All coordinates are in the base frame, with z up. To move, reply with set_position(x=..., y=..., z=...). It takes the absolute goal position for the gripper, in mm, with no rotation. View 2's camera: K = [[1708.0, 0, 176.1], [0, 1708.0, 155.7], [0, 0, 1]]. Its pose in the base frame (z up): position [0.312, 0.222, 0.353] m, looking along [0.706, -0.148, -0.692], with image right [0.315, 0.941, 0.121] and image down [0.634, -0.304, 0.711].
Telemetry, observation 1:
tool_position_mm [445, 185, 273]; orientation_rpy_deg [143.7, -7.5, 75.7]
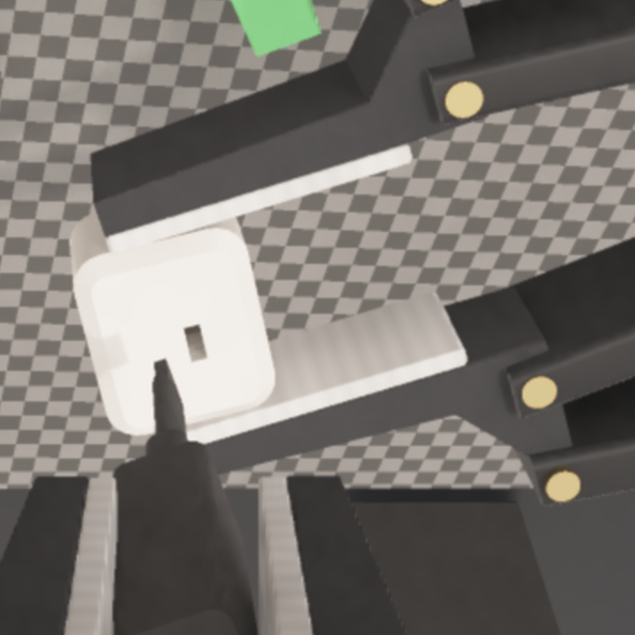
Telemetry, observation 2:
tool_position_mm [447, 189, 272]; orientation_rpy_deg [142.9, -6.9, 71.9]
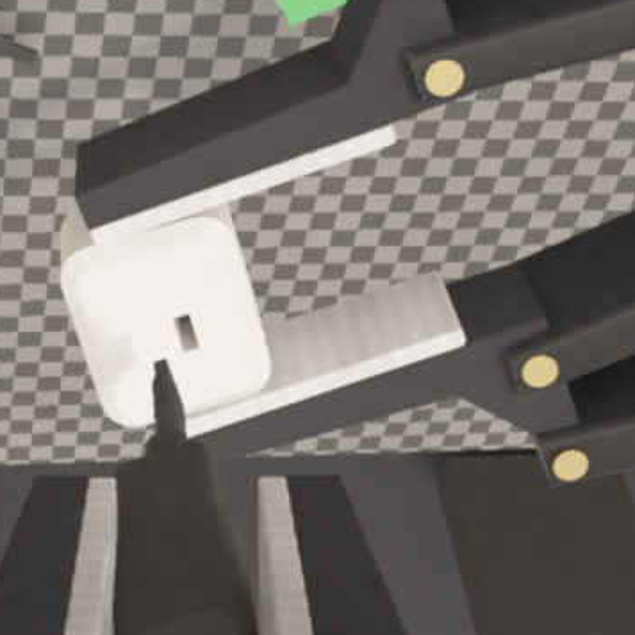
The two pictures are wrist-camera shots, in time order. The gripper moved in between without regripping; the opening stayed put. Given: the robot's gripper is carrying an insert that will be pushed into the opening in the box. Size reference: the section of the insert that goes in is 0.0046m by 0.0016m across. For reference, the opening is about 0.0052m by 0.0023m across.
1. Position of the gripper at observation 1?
[445, 185, 273]
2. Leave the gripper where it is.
set_position(x=447, y=189, z=272)
